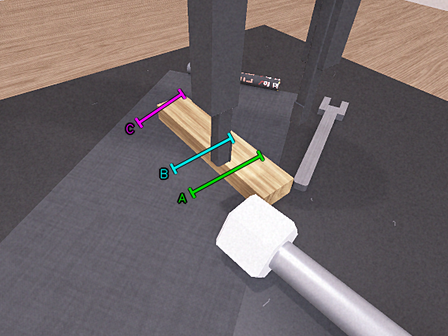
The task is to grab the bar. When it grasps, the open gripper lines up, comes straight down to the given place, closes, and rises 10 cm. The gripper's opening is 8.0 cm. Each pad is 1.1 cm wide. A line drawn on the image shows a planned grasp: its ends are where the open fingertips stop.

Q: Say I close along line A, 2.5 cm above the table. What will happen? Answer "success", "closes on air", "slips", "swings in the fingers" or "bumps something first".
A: closes on air
